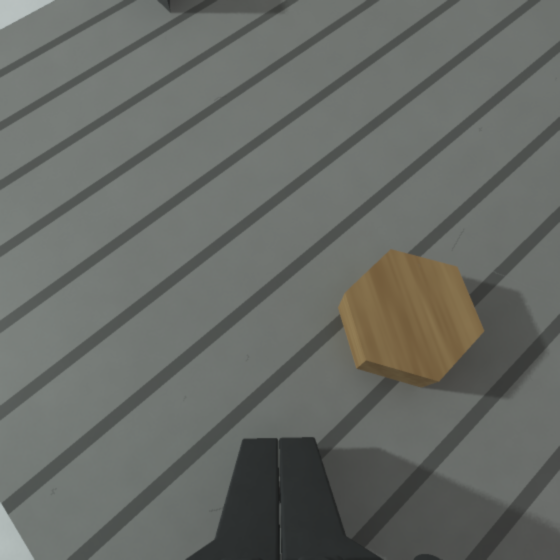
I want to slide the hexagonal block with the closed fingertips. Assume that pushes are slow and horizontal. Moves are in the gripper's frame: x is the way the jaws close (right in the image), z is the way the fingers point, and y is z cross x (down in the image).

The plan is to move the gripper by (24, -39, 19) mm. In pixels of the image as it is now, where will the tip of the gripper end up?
(363, 294)

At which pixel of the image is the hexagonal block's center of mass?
(406, 318)

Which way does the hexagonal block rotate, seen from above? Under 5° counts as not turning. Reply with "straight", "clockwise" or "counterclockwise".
clockwise
